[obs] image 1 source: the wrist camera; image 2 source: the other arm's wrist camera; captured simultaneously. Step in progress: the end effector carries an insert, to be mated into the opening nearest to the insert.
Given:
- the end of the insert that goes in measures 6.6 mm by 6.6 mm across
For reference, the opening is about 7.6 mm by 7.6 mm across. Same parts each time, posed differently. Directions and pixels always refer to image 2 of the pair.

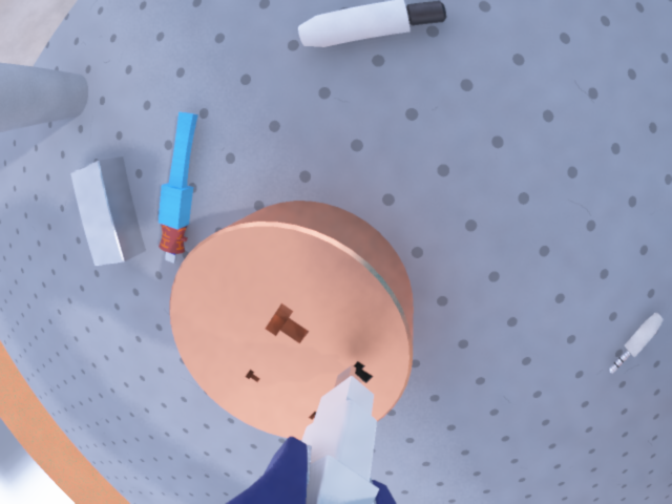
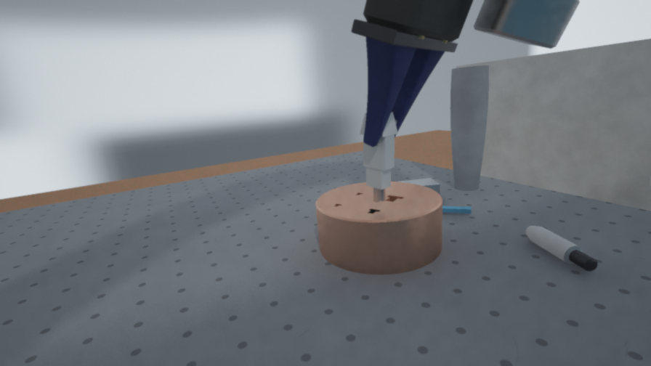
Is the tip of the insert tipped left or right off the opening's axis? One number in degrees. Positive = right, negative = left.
-2
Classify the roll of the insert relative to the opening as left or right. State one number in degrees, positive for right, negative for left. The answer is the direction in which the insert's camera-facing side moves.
-10
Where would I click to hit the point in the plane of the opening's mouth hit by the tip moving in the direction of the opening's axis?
(378, 210)

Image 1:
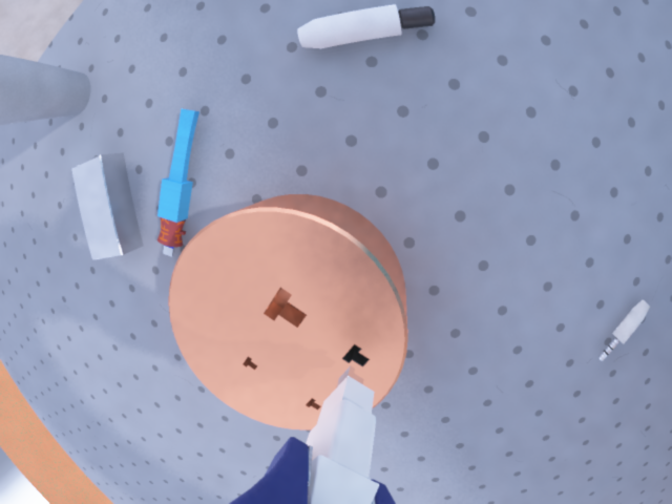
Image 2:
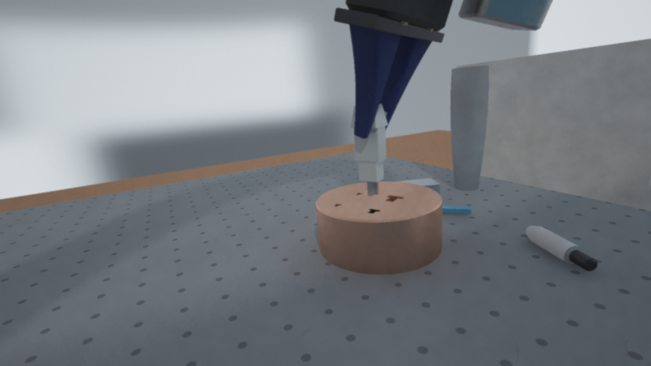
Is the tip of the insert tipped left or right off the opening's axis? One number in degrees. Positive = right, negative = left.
0
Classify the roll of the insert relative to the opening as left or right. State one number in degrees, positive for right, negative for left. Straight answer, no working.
0
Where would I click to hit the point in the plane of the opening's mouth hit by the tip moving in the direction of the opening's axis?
(372, 211)

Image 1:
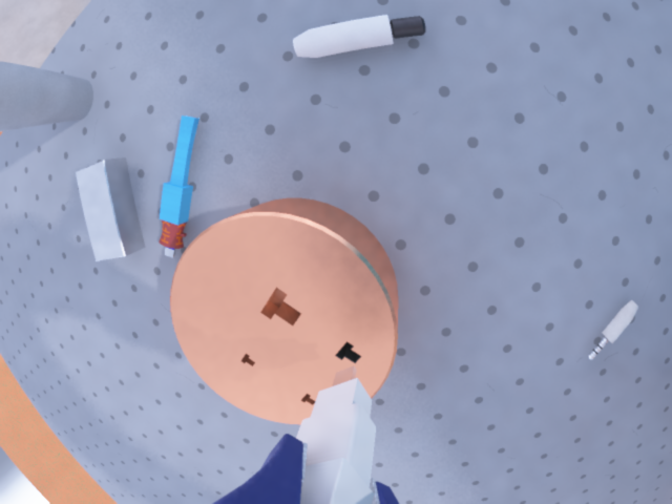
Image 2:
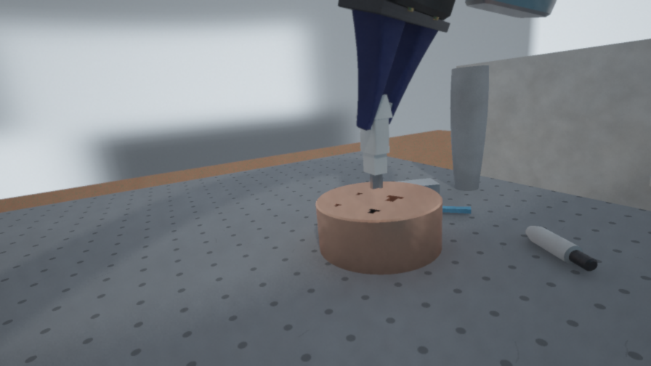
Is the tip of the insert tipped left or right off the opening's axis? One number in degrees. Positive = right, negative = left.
-1
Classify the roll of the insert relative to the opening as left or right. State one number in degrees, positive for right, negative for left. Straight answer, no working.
-27
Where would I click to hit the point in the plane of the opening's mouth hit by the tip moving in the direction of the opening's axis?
(376, 212)

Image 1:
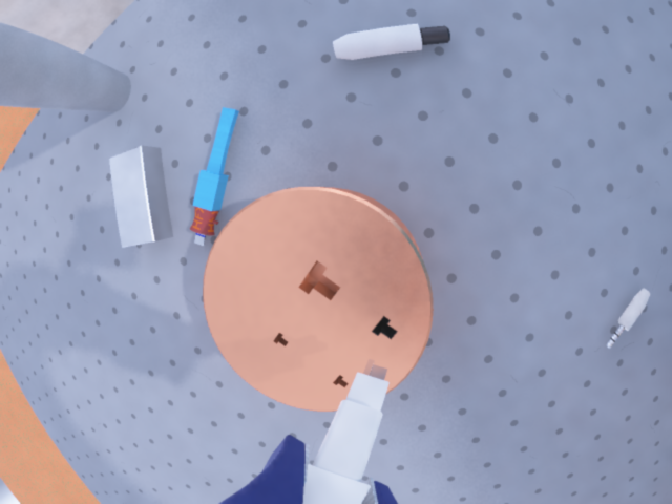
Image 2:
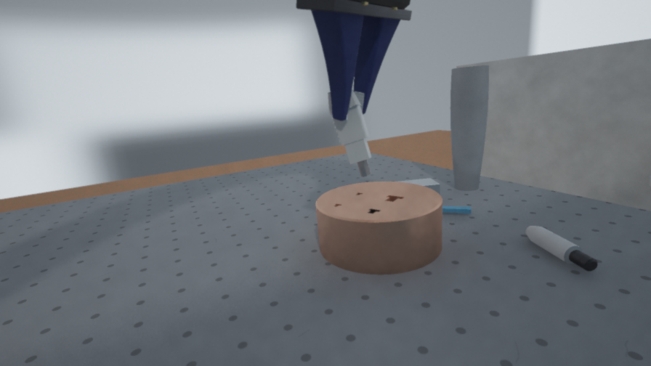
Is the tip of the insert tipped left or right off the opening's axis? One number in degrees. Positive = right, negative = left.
14
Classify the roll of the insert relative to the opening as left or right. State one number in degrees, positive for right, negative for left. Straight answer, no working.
22
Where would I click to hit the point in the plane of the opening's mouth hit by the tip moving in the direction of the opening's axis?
(367, 210)

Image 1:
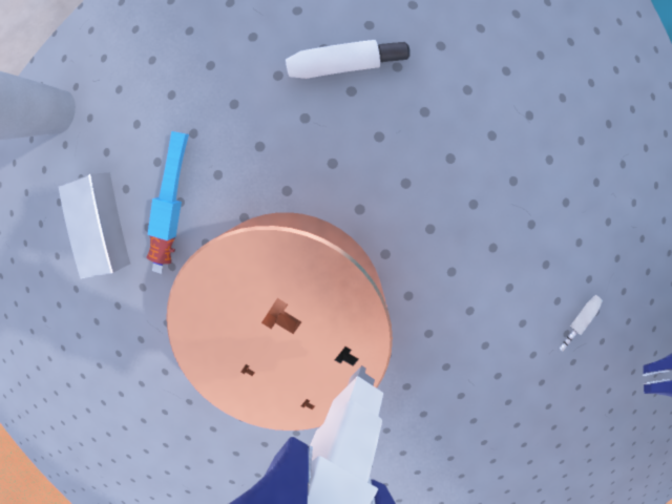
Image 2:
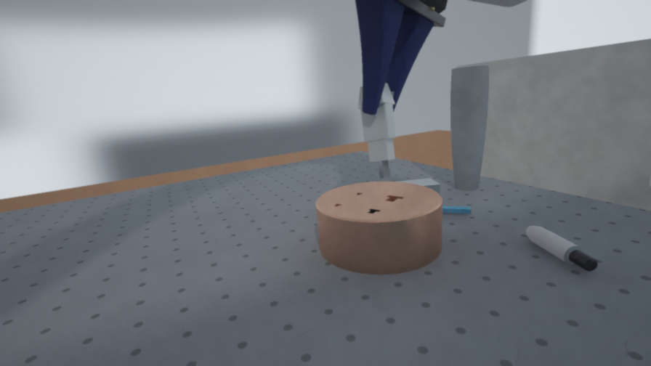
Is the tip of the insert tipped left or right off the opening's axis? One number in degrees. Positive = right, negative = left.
4
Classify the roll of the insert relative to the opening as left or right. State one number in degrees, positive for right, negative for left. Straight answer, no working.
0
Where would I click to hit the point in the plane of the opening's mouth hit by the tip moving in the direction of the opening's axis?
(385, 213)

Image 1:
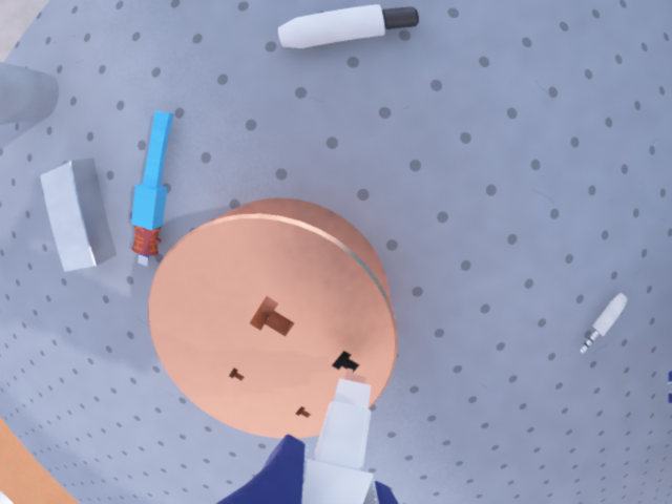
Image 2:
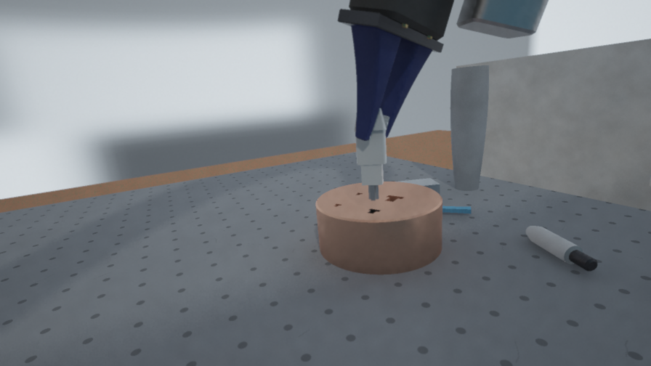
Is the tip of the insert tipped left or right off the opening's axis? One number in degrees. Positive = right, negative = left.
0
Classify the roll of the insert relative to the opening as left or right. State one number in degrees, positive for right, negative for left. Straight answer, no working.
23
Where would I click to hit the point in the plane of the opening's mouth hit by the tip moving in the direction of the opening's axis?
(374, 212)
